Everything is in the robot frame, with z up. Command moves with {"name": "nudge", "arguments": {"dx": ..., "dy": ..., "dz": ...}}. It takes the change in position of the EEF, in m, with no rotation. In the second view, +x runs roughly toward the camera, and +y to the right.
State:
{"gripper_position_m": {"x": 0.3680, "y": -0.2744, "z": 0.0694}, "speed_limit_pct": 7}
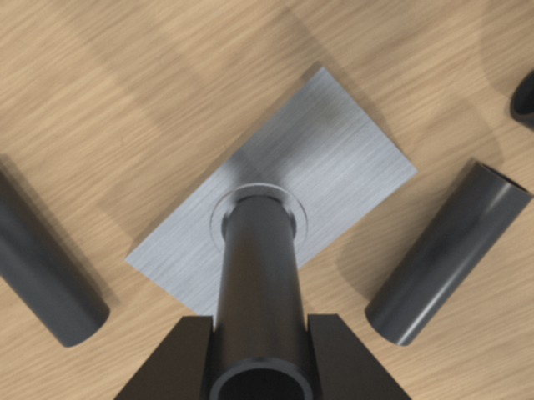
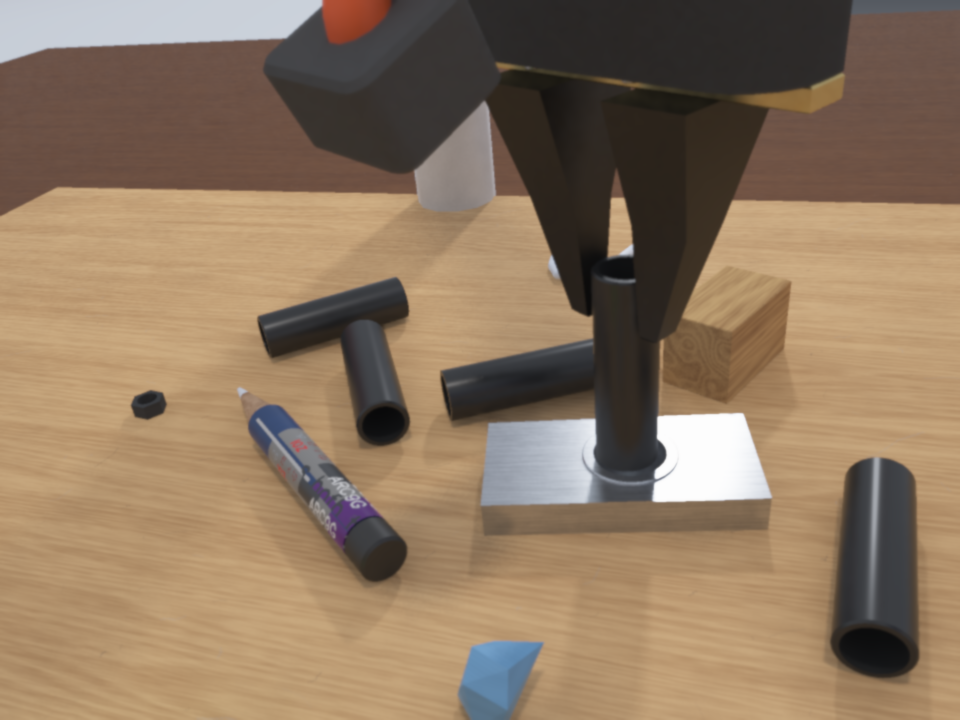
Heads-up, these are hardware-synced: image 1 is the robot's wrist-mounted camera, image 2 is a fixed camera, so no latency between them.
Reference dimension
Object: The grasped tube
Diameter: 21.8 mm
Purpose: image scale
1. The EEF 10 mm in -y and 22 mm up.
{"name": "nudge", "arguments": {"dx": 0.0000, "dy": -0.0100, "dz": 0.0220}}
